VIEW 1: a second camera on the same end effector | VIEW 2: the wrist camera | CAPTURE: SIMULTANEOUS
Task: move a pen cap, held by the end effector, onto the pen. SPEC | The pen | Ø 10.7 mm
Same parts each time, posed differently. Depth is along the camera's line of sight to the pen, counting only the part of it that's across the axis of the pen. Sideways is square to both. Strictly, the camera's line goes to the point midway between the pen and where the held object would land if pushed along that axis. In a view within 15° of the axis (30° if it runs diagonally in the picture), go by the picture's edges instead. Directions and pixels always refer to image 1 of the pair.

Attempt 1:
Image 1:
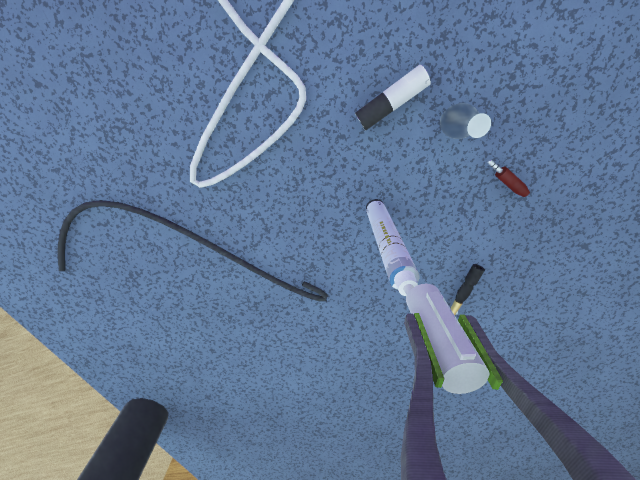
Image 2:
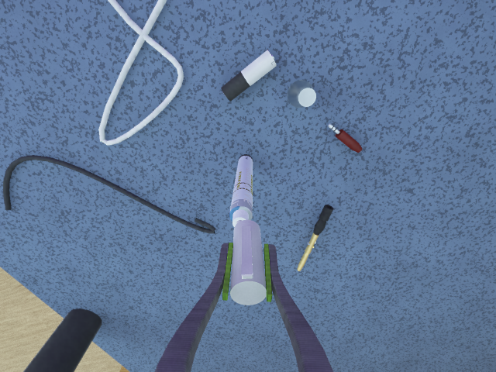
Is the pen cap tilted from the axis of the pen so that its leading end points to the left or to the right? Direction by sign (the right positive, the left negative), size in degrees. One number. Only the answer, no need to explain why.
-2
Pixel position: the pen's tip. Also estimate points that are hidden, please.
(411, 295)

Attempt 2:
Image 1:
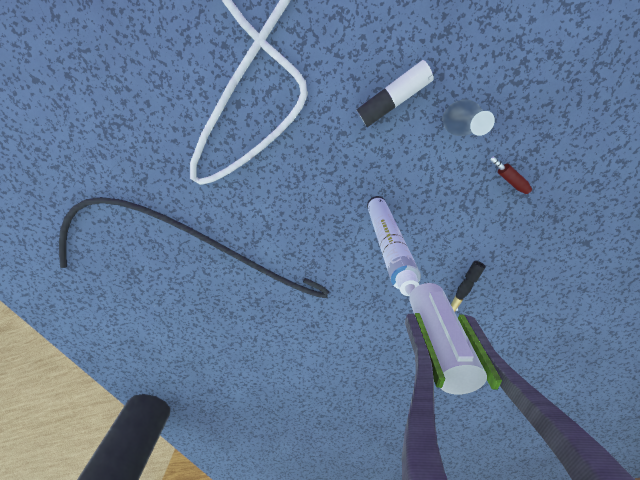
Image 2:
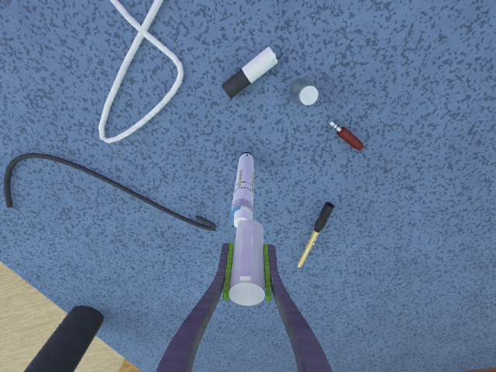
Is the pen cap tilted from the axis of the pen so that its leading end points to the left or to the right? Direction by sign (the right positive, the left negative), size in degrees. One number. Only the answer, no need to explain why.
1
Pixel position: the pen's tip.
(412, 295)

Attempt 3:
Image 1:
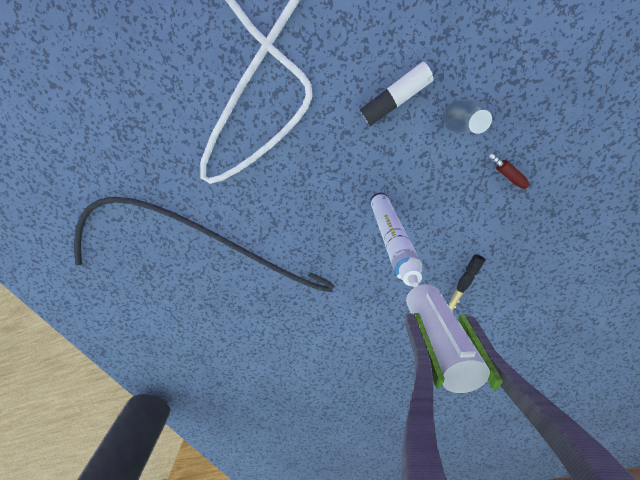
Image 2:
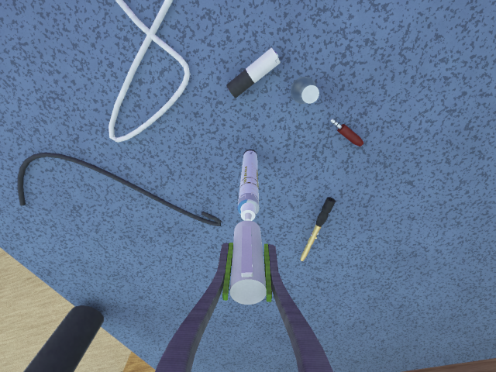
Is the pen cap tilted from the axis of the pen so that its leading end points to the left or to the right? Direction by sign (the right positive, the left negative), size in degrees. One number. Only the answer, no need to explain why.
-3
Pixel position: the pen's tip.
(415, 284)

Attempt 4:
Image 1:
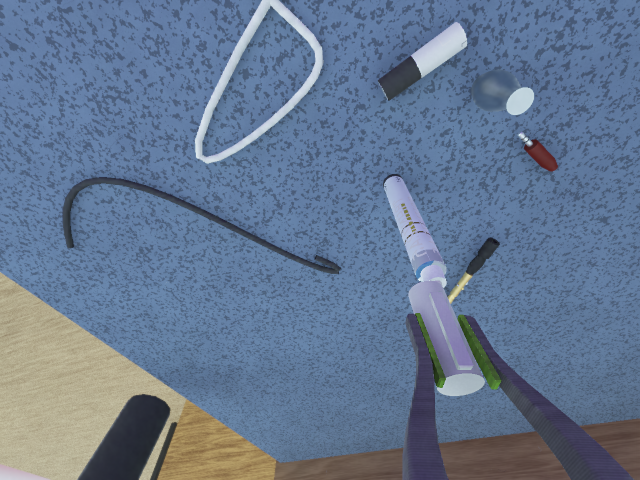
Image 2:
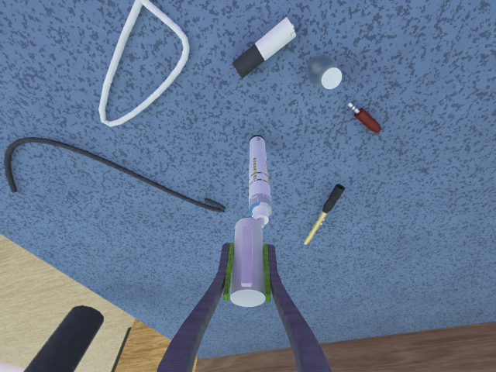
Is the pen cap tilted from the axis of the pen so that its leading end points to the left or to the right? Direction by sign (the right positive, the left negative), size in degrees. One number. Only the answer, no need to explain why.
0
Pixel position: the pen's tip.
(439, 292)

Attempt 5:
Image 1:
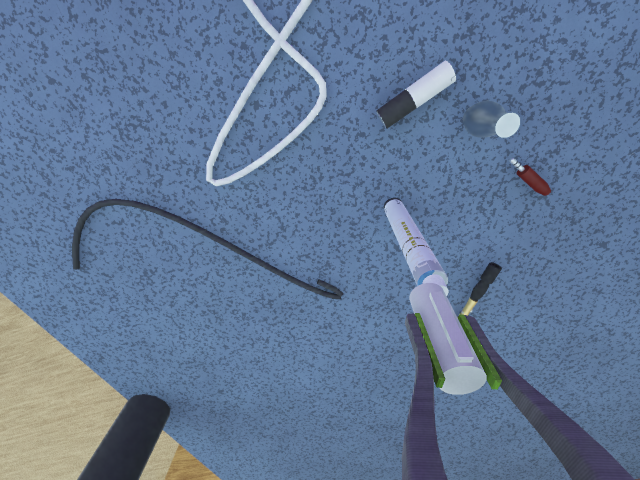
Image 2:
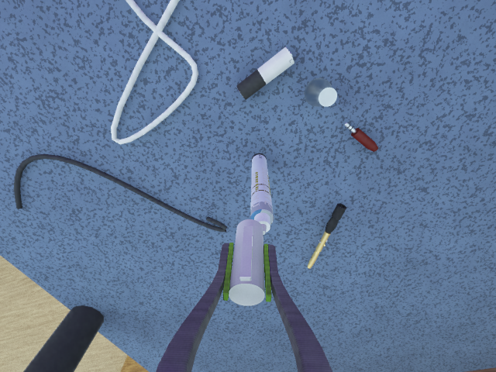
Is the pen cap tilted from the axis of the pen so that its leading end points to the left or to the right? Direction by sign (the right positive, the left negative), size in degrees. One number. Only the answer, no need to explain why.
2
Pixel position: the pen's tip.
(442, 300)
